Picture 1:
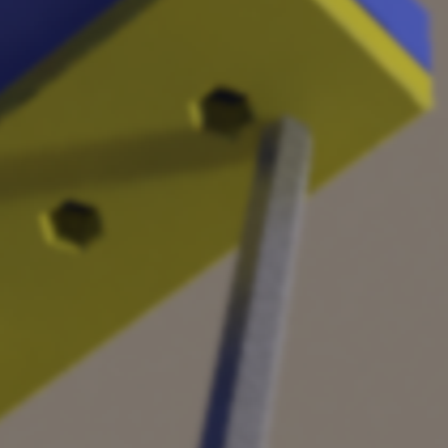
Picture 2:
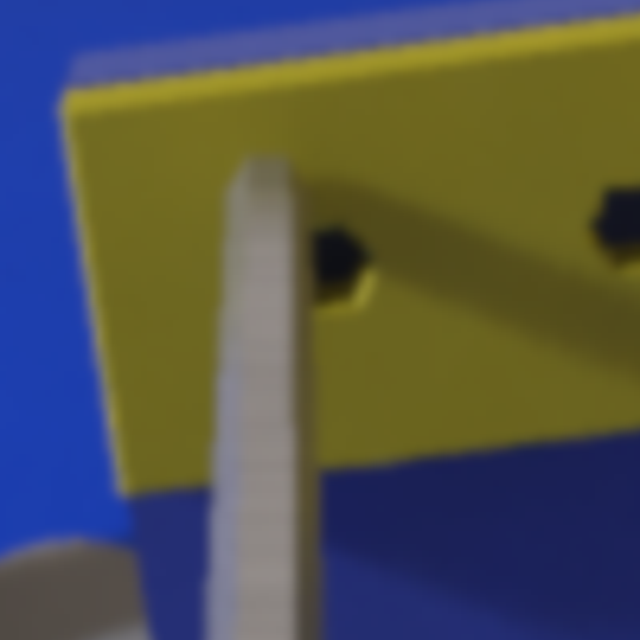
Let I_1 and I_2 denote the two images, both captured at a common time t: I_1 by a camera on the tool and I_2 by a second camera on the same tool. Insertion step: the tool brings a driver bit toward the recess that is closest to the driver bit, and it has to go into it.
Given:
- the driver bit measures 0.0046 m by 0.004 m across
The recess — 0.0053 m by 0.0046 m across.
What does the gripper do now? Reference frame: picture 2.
Swing the driver bit's tail end 6.1° up in the image, pivoting on its tip. Twist it 7.8° counterclockwise, as seen from its tail end. Move the driver bit 3.4 mm right and 4.8 mm down in the image. Then guide it straight in.
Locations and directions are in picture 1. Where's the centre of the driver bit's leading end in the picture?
(287, 137)
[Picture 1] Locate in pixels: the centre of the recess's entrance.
(223, 113)
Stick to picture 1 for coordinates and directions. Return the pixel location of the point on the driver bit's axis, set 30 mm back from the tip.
(249, 352)
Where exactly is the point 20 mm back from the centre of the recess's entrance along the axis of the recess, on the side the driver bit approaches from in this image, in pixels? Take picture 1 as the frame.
(206, 265)
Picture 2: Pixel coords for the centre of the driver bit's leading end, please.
(268, 189)
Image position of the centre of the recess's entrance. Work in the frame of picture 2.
(327, 269)
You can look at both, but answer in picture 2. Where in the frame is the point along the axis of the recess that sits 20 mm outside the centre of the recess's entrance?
(335, 372)
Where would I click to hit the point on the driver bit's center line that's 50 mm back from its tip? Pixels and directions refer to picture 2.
(265, 605)
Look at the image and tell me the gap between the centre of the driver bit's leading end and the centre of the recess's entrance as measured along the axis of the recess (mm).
0.3 mm
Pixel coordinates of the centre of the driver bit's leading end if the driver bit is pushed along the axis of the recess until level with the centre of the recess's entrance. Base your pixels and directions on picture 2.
(268, 188)
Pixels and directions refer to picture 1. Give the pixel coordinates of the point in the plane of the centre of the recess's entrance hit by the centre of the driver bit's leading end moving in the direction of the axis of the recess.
(287, 135)
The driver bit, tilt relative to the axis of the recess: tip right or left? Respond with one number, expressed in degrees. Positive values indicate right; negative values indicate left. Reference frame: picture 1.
+3.6
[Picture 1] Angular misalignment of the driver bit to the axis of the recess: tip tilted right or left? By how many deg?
right, 3.6°
